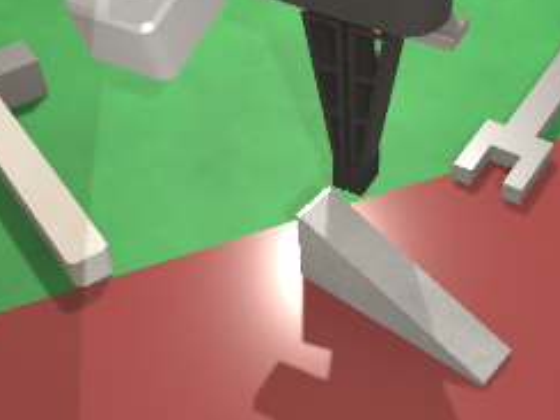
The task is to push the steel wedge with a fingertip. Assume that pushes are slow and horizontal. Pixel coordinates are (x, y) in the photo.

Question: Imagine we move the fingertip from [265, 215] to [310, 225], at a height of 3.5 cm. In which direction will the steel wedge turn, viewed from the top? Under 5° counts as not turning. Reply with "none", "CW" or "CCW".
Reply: none
